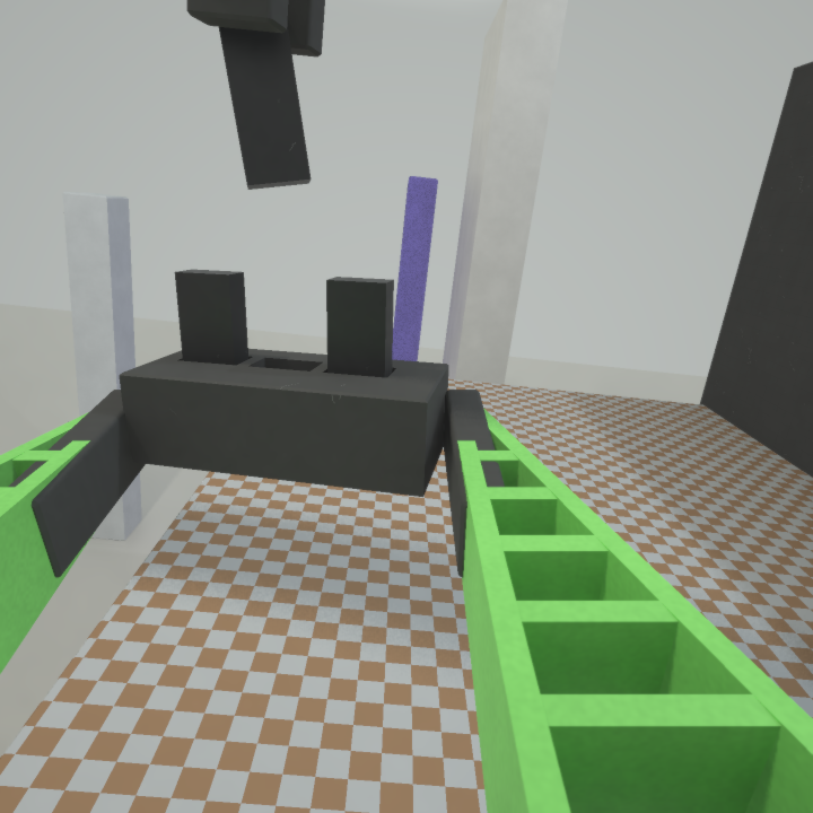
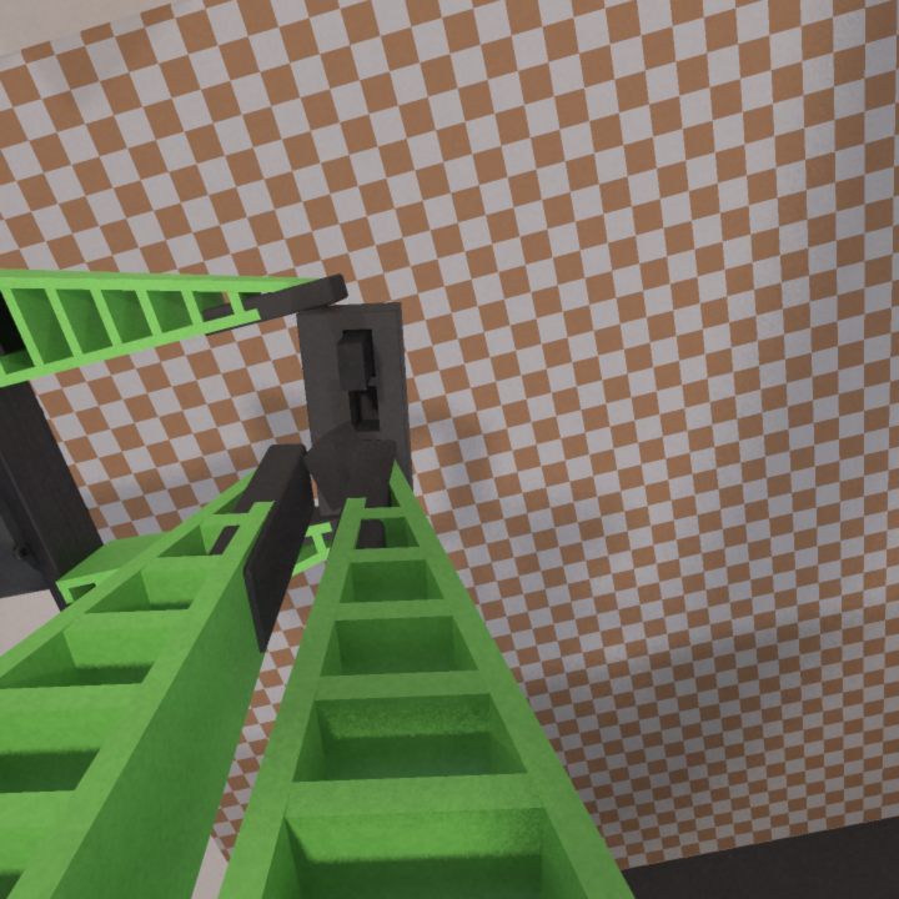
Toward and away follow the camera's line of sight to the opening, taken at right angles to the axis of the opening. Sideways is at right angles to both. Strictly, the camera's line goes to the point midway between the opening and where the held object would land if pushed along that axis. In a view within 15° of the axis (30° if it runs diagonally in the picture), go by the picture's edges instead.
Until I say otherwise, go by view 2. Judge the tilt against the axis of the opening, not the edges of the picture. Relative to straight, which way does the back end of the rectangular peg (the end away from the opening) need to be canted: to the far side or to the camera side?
Far side
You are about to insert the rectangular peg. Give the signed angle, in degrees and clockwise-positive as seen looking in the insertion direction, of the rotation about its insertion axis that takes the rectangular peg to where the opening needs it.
+25°
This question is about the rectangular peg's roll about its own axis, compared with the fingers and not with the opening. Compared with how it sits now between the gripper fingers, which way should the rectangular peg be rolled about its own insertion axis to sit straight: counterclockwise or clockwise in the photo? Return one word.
clockwise
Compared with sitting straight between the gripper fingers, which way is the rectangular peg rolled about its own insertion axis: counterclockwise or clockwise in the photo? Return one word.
counterclockwise
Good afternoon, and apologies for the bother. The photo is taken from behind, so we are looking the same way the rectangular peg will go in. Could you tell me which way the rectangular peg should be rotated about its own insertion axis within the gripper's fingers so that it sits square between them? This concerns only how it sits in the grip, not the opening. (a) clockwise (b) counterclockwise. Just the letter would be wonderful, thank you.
a
